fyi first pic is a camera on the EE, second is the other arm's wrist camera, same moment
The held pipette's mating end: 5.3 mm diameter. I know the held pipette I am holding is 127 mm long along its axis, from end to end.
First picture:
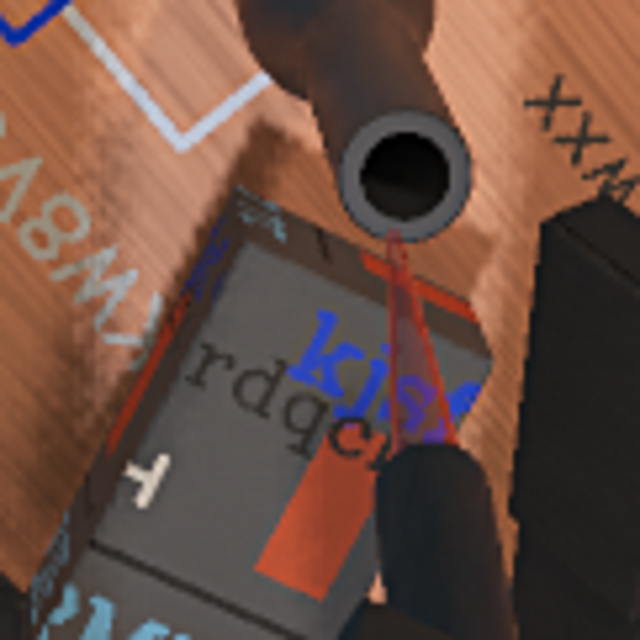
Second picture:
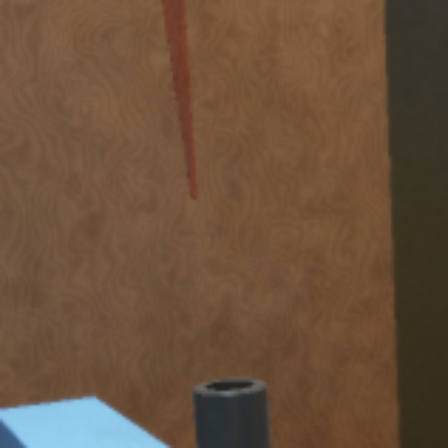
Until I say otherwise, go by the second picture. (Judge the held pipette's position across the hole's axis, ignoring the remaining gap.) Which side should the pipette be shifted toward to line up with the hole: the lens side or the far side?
the lens side

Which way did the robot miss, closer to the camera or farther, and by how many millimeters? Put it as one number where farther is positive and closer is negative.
+2.3 mm

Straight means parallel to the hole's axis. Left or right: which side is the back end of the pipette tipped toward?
Left

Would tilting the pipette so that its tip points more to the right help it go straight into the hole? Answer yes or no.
no

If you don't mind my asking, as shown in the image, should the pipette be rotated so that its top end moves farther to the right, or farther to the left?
Its top end should move 2.2° farther to the right.

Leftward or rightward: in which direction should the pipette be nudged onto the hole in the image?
Rightward

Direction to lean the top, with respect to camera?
Away from the camera.

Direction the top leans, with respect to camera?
Toward the camera.

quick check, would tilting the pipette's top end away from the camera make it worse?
no
